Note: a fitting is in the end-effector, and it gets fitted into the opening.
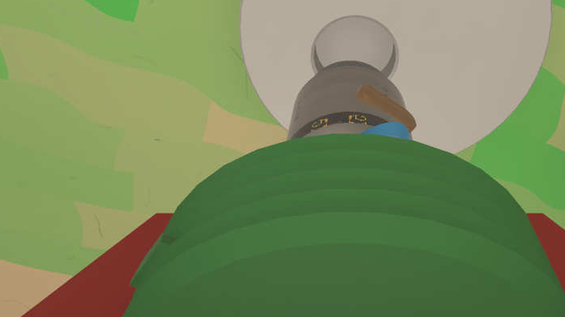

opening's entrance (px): (354, 58)
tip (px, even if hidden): (349, 98)
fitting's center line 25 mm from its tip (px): (349, 152)
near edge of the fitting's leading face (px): (348, 60)
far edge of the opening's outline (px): (355, 94)
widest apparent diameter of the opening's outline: 82 px
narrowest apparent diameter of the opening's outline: 76 px
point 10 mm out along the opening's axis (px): (355, 72)
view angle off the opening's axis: 23°
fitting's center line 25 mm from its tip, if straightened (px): (349, 152)
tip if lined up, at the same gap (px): (355, 86)
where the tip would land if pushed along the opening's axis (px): (349, 69)
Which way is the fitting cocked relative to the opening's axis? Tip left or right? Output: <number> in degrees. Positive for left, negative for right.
0
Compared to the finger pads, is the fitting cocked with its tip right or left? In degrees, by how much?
0°
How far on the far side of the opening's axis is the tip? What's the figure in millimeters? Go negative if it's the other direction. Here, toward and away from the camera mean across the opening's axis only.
+3.7
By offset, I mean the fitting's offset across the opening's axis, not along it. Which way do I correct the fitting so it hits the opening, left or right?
right
